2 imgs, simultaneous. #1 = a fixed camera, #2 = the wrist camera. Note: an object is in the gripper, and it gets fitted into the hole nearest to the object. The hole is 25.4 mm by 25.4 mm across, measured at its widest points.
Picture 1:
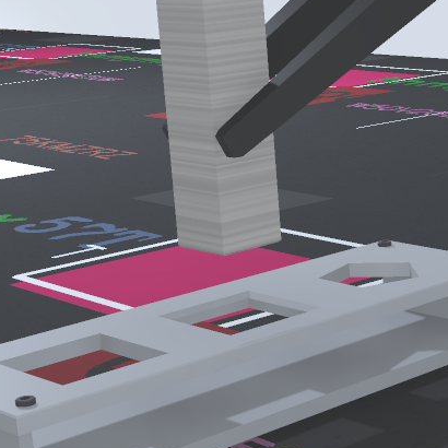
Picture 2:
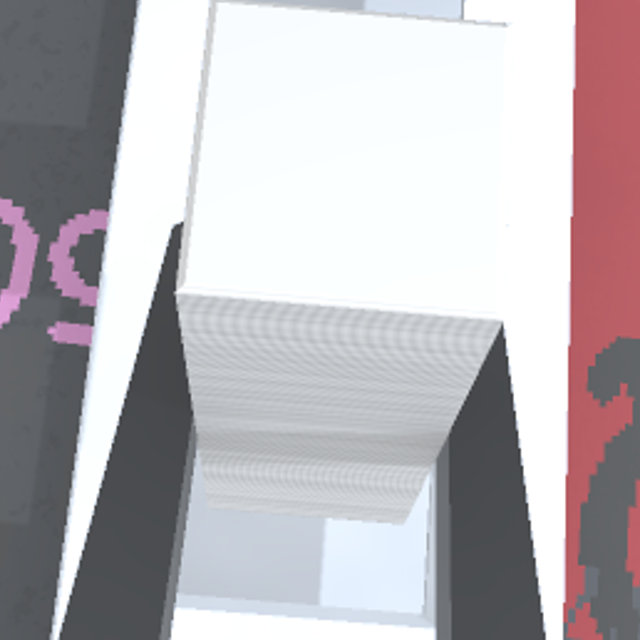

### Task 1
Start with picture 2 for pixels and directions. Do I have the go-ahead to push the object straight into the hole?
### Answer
Yes. It's lined up and straight, so slide it straight in.
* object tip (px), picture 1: x=230, y=244
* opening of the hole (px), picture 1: x=240, y=311
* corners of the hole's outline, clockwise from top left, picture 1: x=165, y=315, x=247, y=292, x=313, y=307, x=231, y=332
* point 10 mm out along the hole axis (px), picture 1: x=237, y=272
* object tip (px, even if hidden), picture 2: x=313, y=419
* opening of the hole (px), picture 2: x=306, y=468
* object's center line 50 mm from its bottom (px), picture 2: x=337, y=250
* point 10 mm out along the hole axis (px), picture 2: x=309, y=449
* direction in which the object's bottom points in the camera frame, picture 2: [-0.05, 0.42, 0.91]
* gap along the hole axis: 17 mm
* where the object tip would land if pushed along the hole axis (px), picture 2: x=308, y=455
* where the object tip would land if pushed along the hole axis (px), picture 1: x=235, y=313

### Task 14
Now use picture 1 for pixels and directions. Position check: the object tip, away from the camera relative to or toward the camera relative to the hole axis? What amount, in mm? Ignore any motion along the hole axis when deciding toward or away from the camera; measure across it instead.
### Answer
toward, 1 mm

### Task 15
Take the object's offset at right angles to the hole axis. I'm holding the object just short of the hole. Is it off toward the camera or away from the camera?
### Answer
It's off toward the camera.

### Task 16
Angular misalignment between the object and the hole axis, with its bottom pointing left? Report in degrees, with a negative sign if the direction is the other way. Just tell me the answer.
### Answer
0

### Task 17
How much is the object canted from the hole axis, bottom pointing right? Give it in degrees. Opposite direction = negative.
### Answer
0
